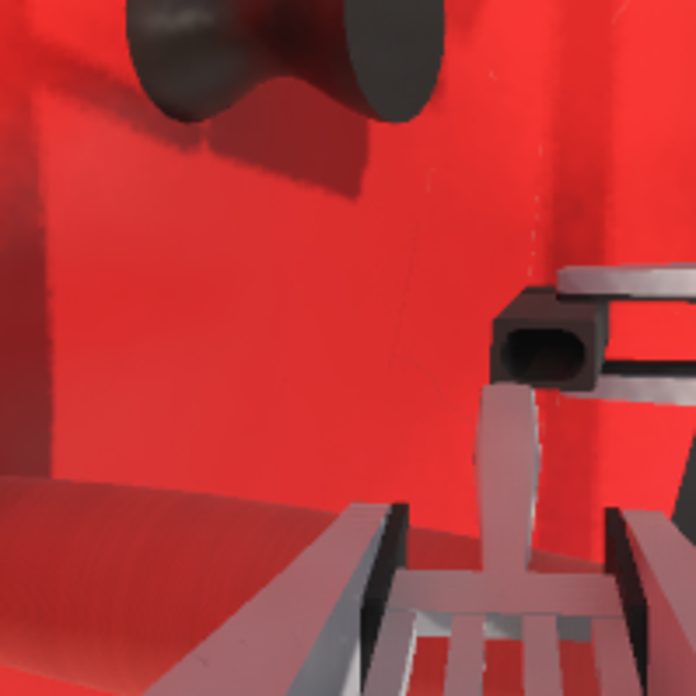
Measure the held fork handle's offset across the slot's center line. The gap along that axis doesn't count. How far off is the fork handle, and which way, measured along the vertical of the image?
4.9 mm toward the bottom
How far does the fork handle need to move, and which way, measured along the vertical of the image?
4.9 mm toward the top
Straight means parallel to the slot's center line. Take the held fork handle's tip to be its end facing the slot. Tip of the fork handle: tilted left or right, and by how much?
Left by 6°
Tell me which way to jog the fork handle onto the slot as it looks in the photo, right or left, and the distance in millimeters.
Right, 5.1 millimeters
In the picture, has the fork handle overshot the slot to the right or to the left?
It has overshot to the left.
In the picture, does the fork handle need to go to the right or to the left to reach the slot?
It needs to go to the right.
